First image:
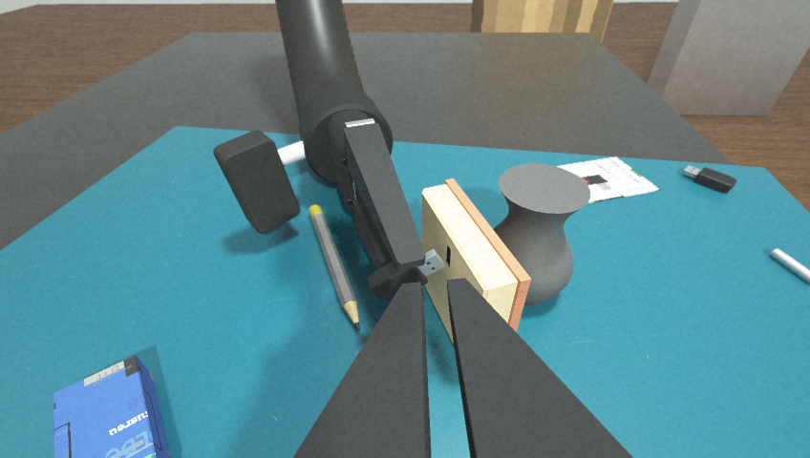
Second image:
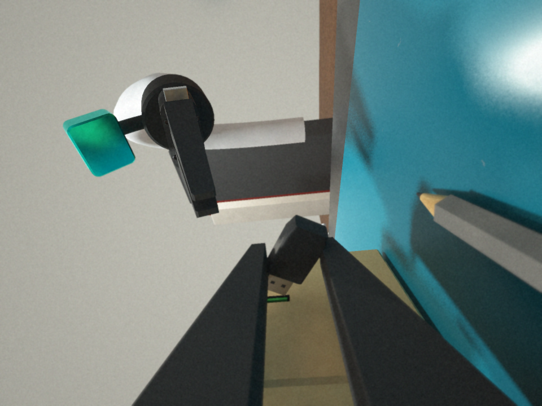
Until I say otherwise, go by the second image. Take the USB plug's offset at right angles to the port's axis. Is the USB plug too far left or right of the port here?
left

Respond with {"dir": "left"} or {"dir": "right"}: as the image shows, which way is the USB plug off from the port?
{"dir": "left"}

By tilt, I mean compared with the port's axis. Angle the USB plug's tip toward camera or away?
toward

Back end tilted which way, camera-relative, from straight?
Toward the camera.

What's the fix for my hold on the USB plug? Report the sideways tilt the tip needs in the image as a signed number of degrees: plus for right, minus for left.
28.3°

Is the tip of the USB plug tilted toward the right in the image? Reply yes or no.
no

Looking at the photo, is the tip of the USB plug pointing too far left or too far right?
It's pointing too far left.
